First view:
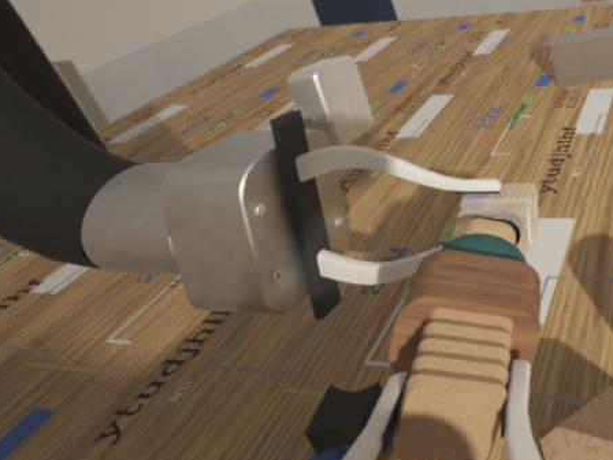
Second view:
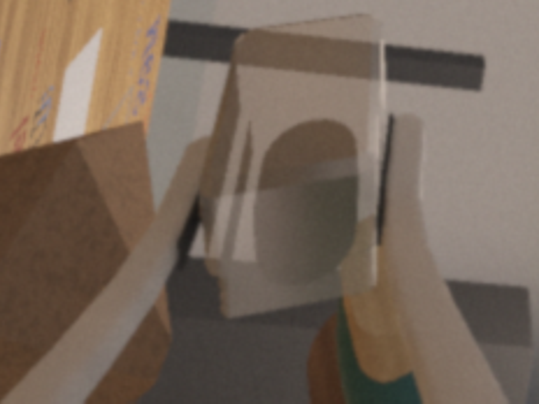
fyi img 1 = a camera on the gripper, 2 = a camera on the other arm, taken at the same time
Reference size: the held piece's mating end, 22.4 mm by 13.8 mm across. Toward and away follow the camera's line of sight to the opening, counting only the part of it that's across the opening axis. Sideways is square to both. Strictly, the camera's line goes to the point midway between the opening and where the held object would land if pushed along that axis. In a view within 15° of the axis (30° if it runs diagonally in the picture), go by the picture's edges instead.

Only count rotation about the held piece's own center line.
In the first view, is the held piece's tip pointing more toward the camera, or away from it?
Away

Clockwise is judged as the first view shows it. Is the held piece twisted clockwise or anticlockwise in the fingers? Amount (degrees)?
16° clockwise
